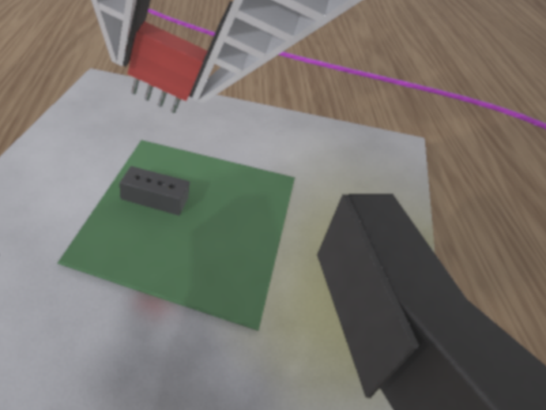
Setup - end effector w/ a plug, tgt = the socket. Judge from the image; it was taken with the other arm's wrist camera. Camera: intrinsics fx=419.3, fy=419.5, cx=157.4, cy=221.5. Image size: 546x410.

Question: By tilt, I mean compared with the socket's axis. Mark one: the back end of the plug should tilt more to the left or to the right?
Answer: left
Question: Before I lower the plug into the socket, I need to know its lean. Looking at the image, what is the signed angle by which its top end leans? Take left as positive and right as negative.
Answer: -13°
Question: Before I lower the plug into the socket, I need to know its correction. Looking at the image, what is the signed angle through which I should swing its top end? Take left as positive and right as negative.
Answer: 13°
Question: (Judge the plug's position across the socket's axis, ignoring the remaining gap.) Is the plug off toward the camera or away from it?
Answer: toward
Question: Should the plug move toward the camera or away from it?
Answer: away
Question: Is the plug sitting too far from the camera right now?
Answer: No
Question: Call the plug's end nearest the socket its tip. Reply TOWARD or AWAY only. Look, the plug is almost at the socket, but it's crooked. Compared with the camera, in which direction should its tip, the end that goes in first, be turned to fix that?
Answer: TOWARD
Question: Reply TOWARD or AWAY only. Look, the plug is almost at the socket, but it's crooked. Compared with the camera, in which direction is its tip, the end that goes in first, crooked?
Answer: AWAY
